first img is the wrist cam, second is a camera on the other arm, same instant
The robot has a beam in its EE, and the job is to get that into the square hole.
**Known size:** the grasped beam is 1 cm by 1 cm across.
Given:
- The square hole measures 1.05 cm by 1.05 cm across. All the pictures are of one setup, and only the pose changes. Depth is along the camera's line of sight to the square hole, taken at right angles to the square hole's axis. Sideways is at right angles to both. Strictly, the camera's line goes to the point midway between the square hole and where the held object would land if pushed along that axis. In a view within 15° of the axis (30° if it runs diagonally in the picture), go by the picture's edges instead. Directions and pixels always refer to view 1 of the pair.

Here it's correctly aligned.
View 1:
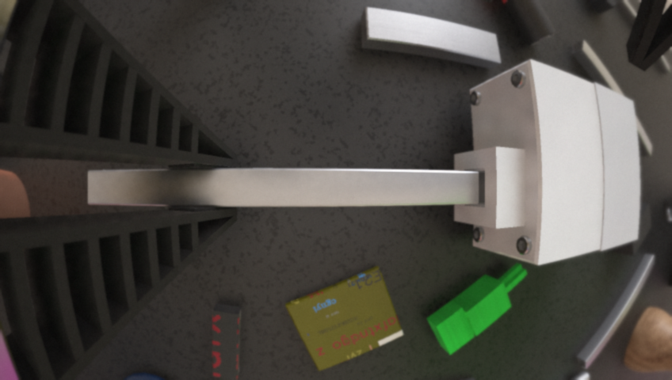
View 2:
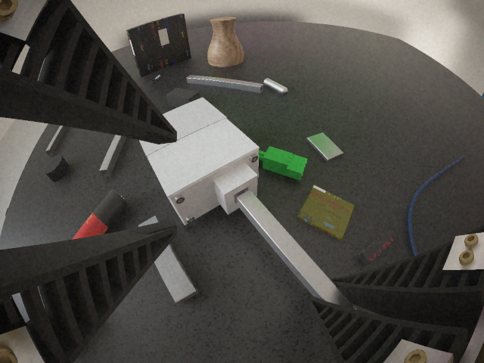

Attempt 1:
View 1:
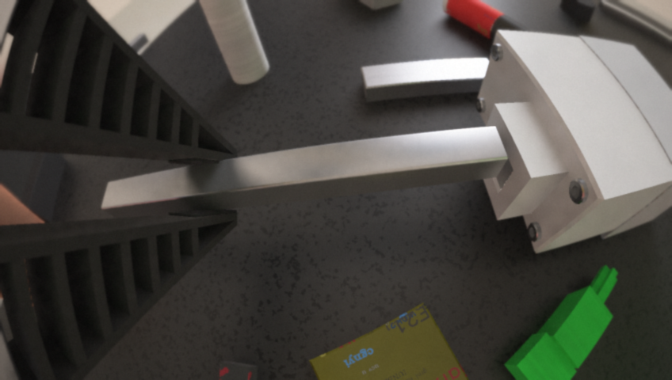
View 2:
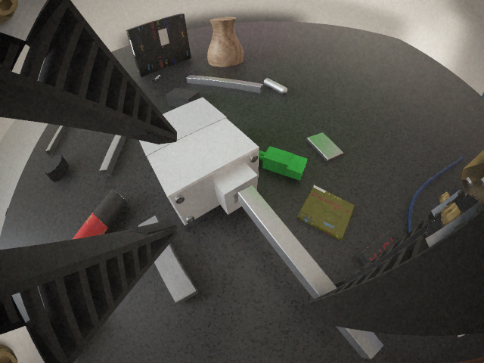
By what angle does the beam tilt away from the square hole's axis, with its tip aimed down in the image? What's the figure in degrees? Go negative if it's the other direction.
1

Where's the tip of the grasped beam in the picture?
(495, 152)

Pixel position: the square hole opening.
(498, 164)

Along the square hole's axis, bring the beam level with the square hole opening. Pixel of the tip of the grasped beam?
(505, 151)

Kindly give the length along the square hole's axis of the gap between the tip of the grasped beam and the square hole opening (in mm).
3.3 mm

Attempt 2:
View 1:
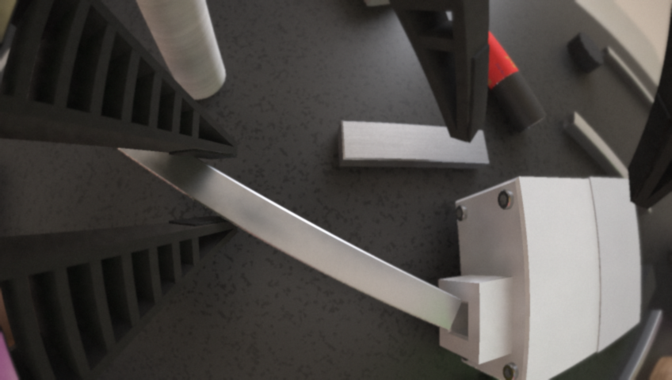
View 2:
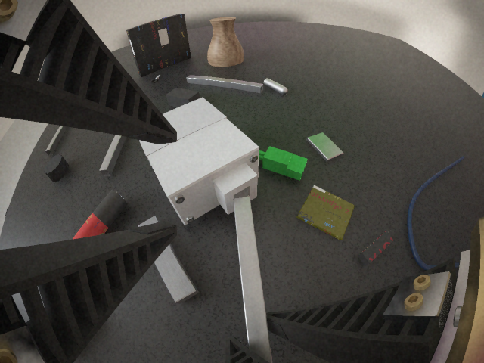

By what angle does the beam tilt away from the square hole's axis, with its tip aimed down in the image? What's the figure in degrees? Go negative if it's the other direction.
28

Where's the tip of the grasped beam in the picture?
(447, 312)

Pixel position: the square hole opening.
(457, 318)

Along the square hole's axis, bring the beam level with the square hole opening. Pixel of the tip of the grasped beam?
(456, 310)

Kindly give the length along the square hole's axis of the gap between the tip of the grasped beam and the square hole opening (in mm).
3.4 mm

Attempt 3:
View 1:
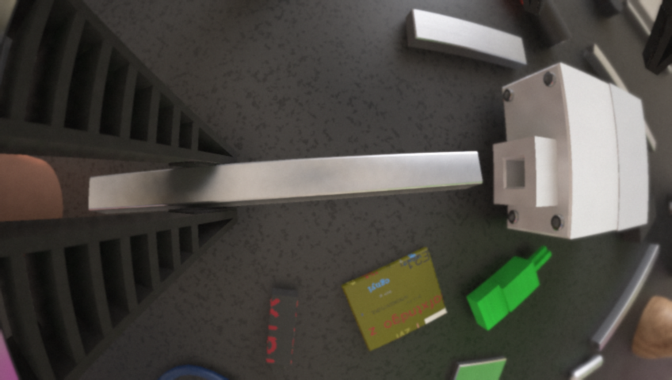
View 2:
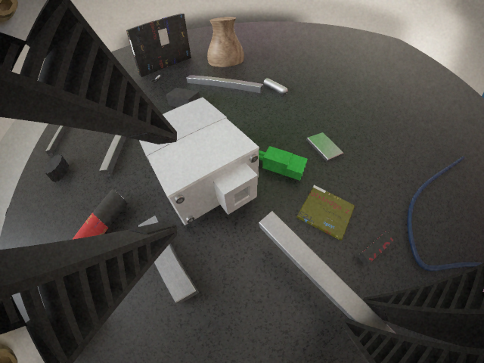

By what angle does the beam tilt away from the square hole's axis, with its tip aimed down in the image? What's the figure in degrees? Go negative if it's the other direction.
-4

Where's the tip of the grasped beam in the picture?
(471, 170)

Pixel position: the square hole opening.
(513, 172)

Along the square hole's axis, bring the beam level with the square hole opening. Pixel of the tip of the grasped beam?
(522, 172)

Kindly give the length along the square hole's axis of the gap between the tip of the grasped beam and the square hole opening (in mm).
23.7 mm

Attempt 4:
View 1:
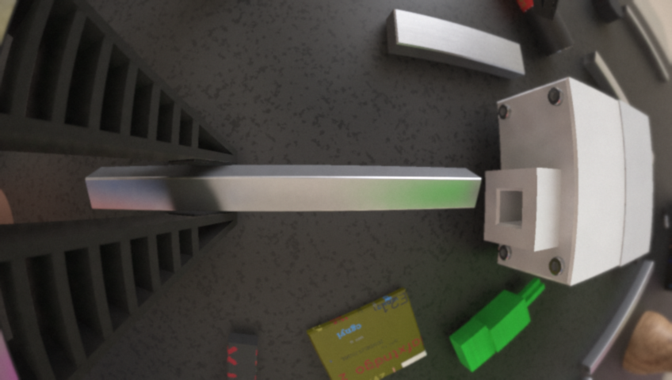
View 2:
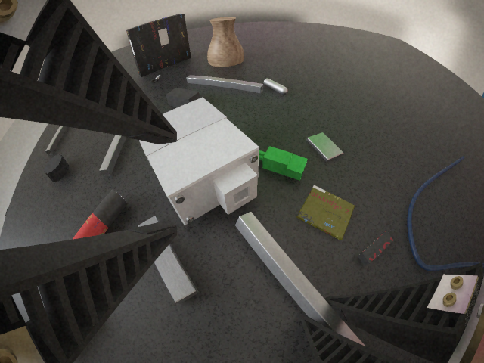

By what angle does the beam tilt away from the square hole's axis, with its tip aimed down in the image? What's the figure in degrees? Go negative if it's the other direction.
0

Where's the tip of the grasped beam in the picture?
(469, 187)

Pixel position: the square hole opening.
(508, 207)

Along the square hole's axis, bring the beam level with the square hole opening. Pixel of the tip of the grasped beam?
(491, 187)

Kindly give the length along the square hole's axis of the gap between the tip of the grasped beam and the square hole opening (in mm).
9.5 mm

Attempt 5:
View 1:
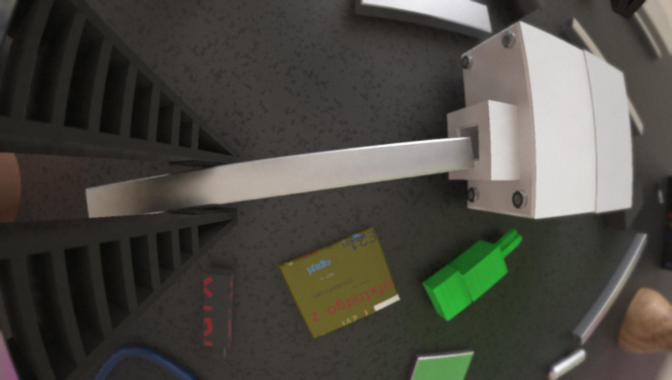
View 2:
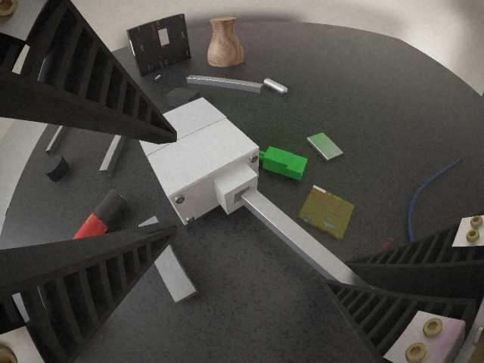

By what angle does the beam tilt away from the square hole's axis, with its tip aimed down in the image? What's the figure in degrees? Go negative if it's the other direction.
-7

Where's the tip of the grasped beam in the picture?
(463, 153)

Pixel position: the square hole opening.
(467, 143)

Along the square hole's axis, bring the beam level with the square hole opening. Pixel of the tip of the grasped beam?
(465, 153)

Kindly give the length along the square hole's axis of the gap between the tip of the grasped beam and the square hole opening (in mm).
0.8 mm
